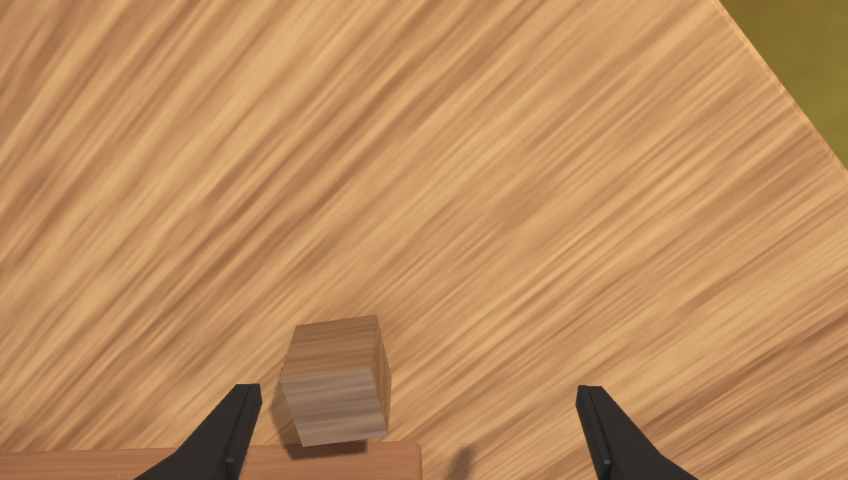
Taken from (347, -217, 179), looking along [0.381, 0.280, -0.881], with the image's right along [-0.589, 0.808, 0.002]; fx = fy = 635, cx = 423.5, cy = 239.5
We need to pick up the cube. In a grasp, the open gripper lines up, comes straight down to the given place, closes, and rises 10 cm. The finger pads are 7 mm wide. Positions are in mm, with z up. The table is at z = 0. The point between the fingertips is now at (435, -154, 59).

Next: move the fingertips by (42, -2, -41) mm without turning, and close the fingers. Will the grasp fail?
No

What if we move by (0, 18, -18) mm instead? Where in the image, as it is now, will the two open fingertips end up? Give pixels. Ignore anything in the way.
(333, 377) and (610, 379)

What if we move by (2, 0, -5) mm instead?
(261, 385) and (566, 386)
